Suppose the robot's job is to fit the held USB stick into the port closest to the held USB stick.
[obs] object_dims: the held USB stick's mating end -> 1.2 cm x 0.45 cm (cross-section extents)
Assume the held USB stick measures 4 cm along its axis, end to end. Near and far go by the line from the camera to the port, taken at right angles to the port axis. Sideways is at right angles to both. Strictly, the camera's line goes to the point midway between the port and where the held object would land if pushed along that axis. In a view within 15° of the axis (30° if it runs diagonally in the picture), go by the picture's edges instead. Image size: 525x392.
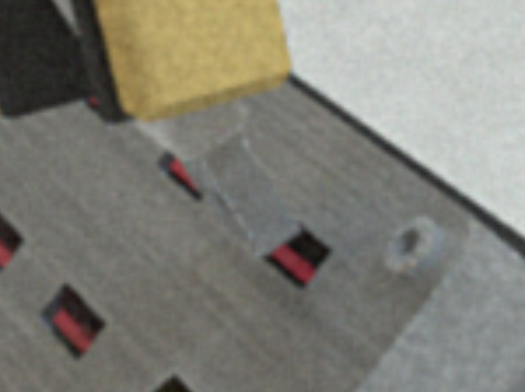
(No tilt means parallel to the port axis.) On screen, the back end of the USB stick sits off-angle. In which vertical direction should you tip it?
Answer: Down

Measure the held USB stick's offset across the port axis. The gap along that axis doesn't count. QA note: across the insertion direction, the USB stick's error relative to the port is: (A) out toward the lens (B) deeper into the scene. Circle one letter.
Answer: B

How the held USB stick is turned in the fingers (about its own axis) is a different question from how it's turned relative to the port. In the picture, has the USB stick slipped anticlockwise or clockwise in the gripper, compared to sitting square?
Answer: clockwise

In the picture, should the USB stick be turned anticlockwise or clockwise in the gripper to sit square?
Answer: anticlockwise
